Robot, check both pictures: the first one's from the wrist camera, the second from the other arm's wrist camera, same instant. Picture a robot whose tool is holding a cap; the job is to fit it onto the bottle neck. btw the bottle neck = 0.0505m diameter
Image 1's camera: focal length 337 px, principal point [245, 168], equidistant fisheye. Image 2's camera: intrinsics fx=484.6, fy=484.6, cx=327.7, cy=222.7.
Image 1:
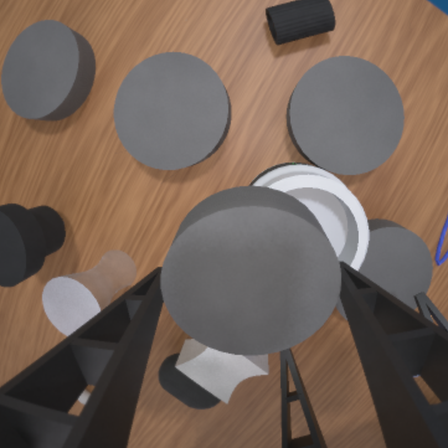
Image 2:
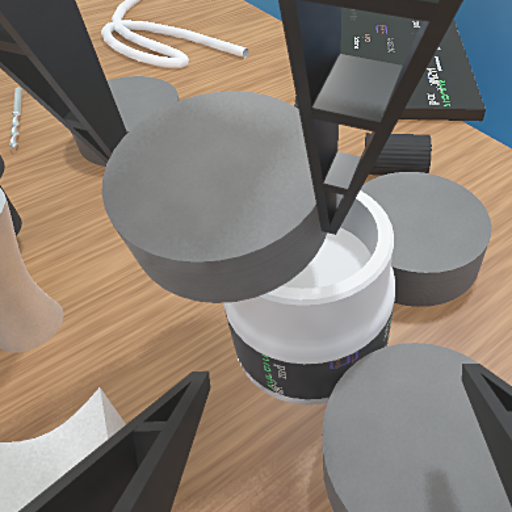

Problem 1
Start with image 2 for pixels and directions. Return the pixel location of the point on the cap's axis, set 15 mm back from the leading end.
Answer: [221, 179]
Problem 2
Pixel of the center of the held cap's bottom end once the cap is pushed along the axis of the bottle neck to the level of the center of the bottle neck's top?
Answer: [234, 225]
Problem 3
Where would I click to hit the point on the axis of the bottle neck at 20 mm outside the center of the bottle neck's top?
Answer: [304, 177]
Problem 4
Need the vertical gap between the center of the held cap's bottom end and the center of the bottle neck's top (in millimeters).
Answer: 5.0 mm
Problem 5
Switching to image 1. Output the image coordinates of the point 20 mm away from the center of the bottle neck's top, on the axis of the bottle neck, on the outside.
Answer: [314, 259]
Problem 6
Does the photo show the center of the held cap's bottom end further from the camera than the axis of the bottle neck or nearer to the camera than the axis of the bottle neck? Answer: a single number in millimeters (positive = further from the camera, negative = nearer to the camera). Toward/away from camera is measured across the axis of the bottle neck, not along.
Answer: +1.2
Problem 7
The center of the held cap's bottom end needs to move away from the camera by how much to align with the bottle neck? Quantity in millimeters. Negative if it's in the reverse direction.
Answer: -1.2
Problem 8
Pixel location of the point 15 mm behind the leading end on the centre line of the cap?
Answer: [251, 282]
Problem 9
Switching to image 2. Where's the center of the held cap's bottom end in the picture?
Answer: [232, 213]
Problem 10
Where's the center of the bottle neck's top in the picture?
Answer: [306, 231]
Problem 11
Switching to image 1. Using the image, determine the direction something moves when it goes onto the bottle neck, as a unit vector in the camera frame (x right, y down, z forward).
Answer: [0.04, -0.06, 1.00]
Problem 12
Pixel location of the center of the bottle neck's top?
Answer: [305, 242]
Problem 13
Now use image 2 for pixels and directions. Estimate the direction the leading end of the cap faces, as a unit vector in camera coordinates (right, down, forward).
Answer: [0.02, 0.58, 0.82]
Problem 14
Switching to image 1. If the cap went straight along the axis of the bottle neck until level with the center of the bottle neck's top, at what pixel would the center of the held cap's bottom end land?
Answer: [250, 255]
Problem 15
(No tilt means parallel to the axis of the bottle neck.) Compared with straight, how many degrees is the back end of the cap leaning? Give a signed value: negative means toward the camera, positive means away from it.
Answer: +10.1°
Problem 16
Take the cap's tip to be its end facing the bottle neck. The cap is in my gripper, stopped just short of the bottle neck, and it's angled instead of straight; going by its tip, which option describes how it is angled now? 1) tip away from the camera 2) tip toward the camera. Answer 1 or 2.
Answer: 2
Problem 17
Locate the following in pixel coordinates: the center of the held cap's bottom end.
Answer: [250, 260]
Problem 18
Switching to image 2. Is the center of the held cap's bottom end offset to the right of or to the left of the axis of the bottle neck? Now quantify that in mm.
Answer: Left, 20.5 mm
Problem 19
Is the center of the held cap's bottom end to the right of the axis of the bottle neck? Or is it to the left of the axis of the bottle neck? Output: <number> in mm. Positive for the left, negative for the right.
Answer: +20.5
